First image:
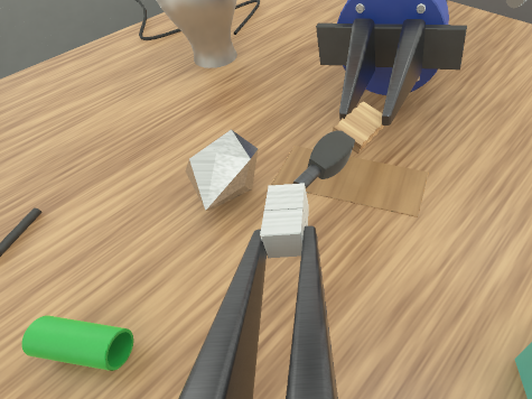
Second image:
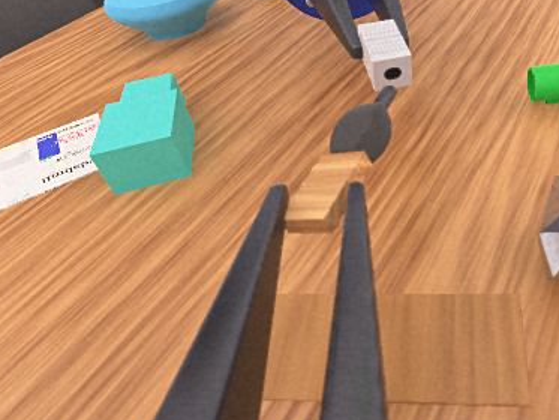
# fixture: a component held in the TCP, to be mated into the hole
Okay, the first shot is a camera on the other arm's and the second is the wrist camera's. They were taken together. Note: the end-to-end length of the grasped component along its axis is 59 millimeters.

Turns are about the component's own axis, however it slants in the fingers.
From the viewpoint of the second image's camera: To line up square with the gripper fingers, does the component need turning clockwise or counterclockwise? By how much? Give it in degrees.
clockwise, 21°
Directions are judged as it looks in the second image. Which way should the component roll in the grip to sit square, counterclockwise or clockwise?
clockwise
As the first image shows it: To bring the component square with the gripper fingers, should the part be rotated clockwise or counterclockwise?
counterclockwise
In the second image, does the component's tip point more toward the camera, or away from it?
away
